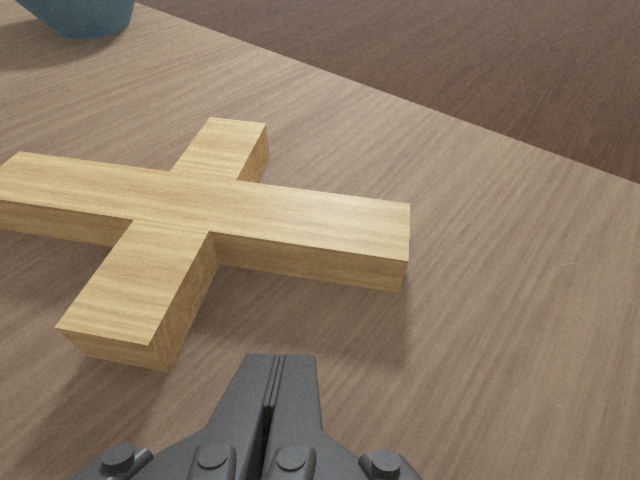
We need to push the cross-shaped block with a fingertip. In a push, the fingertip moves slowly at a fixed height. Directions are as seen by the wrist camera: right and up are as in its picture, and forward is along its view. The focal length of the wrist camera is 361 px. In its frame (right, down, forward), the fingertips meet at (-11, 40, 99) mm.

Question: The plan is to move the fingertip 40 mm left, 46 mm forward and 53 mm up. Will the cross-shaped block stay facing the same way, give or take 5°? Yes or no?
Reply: Yes

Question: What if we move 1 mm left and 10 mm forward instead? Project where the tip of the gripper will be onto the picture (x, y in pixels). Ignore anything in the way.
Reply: (281, 374)
